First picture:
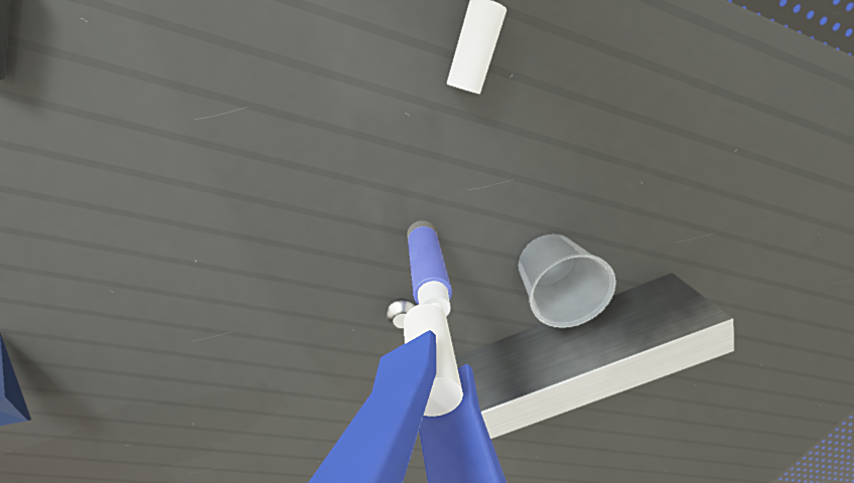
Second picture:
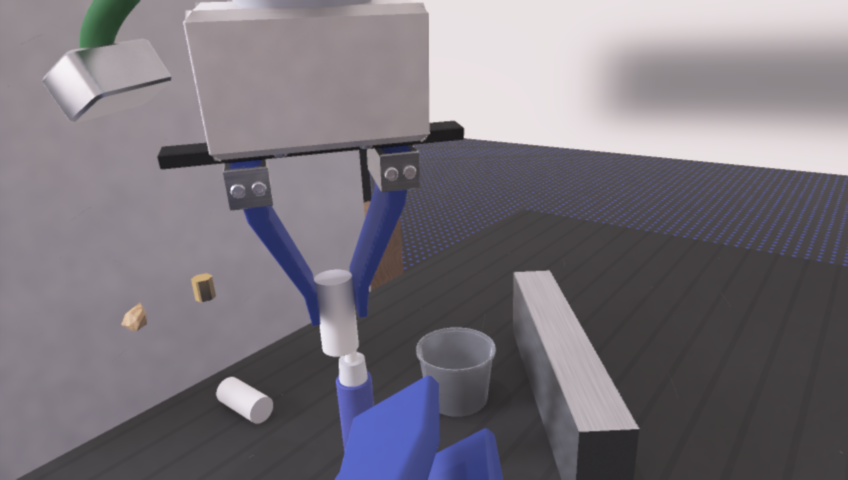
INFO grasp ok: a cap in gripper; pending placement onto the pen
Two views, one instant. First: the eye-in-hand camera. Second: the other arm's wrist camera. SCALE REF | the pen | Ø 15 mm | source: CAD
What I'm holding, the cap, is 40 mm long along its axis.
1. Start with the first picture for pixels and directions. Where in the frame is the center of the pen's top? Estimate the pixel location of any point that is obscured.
(437, 320)
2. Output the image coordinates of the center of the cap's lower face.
(425, 320)
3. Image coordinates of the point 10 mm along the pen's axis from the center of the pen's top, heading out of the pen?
(440, 335)
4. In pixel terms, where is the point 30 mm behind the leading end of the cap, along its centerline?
(432, 374)
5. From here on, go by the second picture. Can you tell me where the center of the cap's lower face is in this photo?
(340, 347)
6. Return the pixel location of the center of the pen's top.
(350, 345)
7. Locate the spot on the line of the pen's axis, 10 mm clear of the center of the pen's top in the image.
(348, 329)
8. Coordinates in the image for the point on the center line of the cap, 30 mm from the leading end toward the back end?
(334, 294)
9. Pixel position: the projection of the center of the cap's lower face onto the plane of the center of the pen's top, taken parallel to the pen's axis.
(341, 350)
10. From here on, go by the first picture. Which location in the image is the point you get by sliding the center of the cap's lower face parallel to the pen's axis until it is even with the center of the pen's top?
(424, 317)
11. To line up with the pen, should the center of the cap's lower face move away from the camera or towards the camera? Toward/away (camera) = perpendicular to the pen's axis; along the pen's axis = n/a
Away
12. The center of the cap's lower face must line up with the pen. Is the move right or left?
Right
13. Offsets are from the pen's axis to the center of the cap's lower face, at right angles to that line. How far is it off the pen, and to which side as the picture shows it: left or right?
5.4 mm to the left
